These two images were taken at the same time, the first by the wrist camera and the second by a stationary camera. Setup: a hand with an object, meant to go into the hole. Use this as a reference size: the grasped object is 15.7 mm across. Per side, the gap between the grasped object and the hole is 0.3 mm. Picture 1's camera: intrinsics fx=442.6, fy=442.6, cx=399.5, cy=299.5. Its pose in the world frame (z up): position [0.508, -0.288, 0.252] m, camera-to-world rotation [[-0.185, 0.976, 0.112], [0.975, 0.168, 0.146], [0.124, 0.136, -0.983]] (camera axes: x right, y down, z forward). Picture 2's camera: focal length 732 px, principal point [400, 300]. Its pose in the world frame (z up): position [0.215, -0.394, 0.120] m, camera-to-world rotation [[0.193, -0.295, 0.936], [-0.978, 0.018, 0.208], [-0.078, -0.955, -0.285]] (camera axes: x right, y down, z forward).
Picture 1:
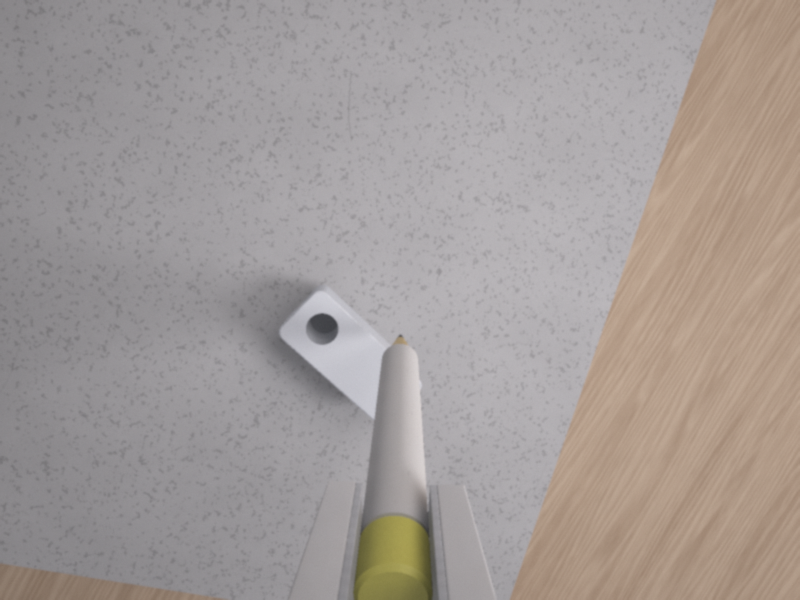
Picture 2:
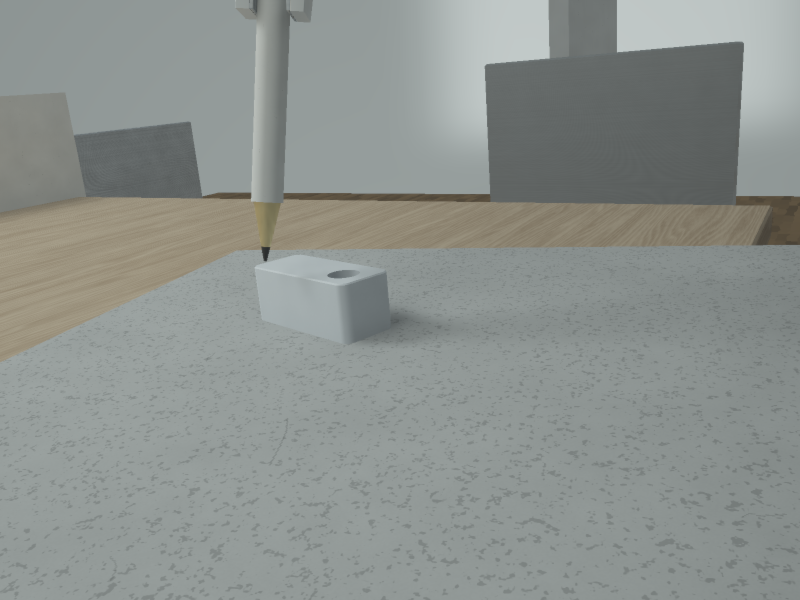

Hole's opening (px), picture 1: [322, 329]
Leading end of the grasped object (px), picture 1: [400, 335]
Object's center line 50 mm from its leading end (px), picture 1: [399, 383]
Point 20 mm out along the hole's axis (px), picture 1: [320, 337]
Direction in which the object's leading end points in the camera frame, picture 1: [0.01, -0.29, 0.96]
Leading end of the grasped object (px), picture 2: [265, 261]
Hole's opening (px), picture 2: [343, 274]
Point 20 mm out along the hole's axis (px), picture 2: [339, 234]
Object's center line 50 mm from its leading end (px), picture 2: [268, 159]
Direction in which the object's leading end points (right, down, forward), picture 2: [-0.06, 0.99, 0.14]
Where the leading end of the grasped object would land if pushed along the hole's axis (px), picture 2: [267, 278]
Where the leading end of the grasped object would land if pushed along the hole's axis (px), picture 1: [398, 332]
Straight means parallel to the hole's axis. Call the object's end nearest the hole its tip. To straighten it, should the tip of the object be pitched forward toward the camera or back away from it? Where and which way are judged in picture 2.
The tip should be pitched back away from the camera.
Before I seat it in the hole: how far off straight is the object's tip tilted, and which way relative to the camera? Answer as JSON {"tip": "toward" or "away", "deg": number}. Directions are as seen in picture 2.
{"tip": "toward", "deg": 8}
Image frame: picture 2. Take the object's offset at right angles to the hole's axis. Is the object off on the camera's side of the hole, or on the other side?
the other side
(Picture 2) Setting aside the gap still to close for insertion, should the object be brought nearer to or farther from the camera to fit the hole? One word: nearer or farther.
nearer
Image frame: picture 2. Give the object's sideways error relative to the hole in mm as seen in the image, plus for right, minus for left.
-37.7 mm
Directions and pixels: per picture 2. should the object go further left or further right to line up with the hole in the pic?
further right
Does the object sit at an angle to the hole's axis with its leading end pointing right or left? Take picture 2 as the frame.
Left
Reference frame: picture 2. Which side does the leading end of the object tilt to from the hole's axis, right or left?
Left
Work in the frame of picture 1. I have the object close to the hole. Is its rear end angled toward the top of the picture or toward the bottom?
Bottom
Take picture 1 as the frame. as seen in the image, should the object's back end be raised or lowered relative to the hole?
it should be raised.
